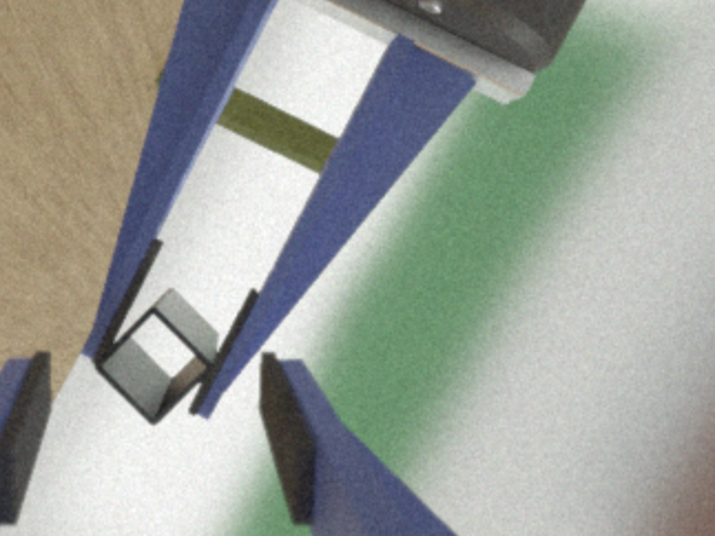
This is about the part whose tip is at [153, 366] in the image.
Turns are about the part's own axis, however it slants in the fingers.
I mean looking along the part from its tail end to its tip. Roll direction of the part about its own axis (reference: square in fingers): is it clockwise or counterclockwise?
Counterclockwise
